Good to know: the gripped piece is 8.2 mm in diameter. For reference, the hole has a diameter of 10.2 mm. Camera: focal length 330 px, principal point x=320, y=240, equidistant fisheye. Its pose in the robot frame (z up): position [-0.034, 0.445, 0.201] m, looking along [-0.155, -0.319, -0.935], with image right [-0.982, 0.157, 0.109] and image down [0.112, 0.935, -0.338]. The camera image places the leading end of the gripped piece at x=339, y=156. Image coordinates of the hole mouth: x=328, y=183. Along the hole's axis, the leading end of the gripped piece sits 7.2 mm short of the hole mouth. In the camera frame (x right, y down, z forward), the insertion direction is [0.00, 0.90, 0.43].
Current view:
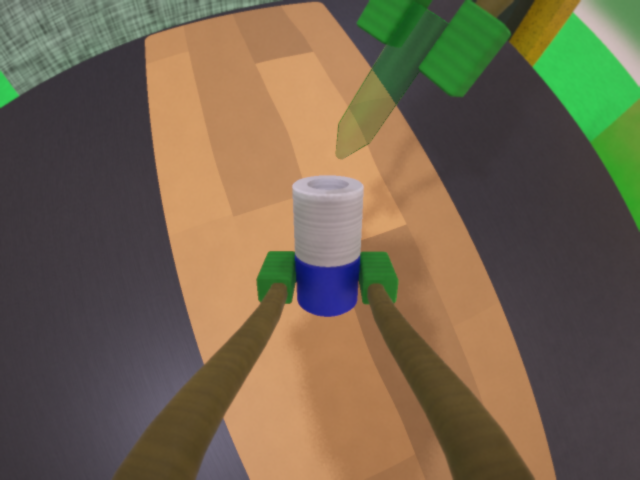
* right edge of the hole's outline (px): x=348, y=184
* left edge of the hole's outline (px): x=307, y=183
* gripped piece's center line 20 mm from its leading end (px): x=384, y=86
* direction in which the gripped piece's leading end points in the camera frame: [-0.42, 0.58, 0.70]
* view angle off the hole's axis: 74°
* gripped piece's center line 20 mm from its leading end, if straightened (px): x=339, y=70
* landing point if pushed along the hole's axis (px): x=338, y=186
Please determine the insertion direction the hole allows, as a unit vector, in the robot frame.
[0.03, 0.71, -0.71]
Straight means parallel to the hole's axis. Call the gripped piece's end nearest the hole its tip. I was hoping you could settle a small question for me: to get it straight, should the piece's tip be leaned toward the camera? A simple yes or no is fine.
Yes
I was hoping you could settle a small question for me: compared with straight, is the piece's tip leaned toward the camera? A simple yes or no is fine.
No
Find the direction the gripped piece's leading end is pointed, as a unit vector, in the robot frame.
[0.37, 0.25, -0.90]
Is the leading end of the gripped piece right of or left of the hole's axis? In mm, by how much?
2.6 mm right
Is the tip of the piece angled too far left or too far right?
Too far left
